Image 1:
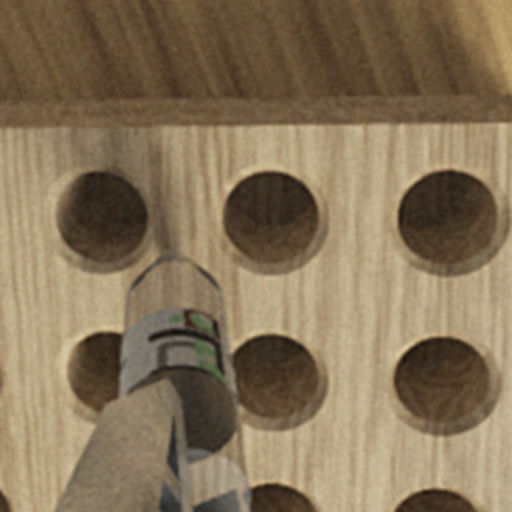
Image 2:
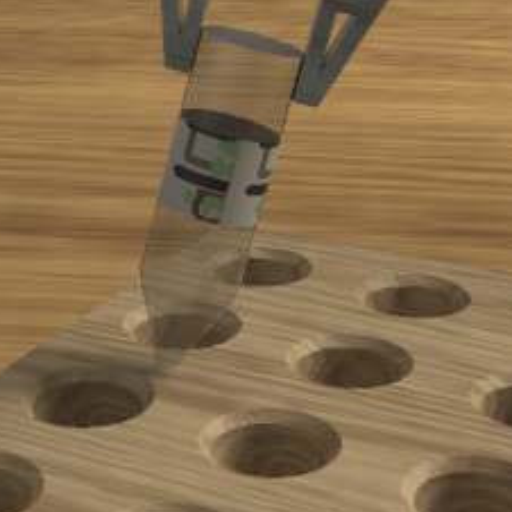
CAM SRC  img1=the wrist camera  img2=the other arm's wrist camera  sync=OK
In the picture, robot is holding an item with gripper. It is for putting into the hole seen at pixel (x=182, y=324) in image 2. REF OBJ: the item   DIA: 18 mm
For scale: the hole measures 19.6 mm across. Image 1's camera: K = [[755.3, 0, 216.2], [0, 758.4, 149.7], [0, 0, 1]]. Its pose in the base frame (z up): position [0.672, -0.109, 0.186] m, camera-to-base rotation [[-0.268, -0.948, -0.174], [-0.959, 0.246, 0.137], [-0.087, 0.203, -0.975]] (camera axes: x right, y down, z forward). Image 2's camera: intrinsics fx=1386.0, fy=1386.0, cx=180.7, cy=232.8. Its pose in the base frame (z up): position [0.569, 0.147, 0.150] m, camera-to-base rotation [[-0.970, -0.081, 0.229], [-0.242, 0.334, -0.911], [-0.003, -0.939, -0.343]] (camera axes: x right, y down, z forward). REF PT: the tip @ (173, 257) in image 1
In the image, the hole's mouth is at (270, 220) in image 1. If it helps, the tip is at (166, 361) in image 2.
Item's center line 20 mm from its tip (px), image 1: (175, 316)
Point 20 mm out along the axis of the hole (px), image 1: (268, 254)
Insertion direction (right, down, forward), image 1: [0.09, -0.20, 0.98]
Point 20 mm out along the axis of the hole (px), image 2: (181, 228)
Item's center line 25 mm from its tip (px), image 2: (200, 234)
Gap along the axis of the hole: 1.8 mm
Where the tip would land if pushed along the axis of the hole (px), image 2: (166, 370)
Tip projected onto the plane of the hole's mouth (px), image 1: (174, 254)

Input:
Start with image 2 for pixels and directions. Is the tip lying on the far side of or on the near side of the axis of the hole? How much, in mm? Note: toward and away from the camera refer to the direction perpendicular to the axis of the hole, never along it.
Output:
Near side, 20.9 mm

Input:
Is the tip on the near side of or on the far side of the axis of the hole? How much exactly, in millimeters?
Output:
Near side, 20.9 mm

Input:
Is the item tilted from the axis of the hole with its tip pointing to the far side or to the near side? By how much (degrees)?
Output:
Near side, 2°

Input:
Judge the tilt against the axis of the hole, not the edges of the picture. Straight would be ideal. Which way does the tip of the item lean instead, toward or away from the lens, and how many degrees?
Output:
Toward the lens, 2°

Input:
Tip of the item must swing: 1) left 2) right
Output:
2

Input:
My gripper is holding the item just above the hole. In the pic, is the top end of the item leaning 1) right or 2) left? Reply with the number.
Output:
1

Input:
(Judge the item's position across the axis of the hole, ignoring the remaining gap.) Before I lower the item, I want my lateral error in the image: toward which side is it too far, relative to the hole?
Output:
The left.

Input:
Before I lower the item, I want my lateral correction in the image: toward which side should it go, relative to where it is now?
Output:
The right.

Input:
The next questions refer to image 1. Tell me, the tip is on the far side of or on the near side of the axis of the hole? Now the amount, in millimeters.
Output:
Far side, 12.2 mm
